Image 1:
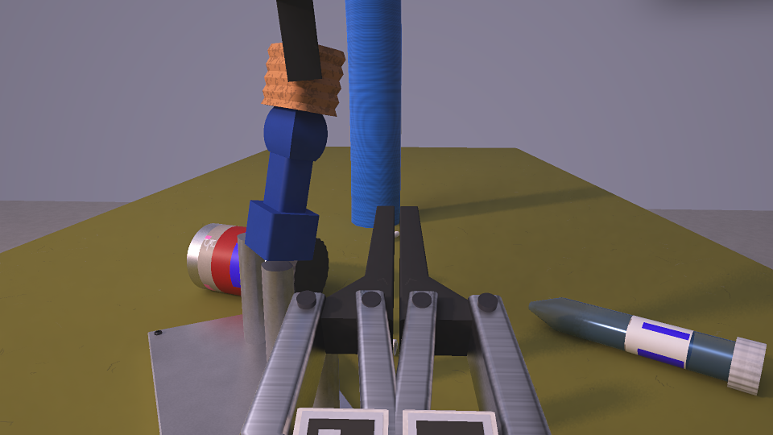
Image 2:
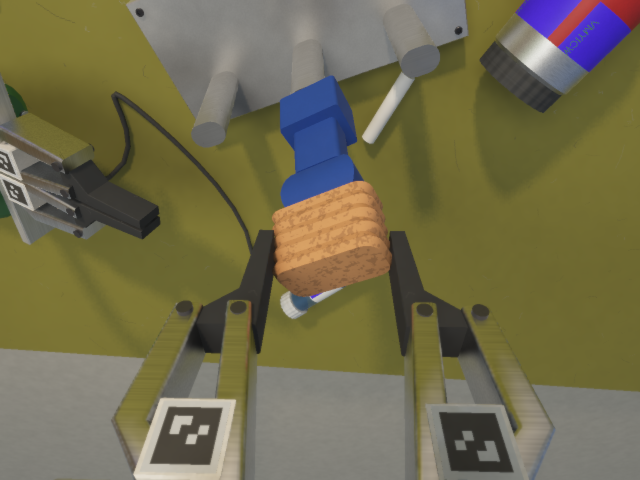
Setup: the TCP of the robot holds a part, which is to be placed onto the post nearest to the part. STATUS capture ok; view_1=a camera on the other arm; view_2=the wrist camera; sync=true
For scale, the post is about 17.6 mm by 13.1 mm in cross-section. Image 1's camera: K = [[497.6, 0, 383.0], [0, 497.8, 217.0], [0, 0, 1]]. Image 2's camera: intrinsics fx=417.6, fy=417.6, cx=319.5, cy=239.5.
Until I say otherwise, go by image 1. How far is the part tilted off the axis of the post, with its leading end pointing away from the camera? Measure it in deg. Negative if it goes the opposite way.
-2

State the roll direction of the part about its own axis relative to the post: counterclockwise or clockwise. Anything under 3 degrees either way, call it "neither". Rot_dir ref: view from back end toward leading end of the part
Counterclockwise

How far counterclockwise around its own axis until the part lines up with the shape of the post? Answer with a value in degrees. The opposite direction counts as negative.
-7

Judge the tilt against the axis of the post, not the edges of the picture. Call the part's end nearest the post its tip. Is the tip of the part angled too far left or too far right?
Too far left

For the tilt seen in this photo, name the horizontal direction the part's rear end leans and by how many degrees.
Right, 10°

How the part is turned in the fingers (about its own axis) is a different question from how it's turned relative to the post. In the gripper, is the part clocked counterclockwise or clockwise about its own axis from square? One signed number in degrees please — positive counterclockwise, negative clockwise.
25

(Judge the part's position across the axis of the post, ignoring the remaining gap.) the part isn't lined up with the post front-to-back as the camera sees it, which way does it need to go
forward, toward the camera

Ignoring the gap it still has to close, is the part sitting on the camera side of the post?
No
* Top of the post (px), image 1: (277, 265)
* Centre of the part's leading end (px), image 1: (278, 251)
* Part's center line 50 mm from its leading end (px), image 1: (292, 144)
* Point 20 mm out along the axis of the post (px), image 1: (274, 222)
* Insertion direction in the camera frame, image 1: [0.00, 0.97, 0.24]
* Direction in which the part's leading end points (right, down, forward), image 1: [-0.17, 0.97, 0.17]
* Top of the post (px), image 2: (308, 100)
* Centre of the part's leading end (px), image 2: (316, 106)
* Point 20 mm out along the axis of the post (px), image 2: (308, 120)
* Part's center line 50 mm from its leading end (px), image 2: (324, 183)
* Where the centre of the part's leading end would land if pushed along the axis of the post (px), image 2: (316, 101)
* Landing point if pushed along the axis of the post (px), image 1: (278, 262)
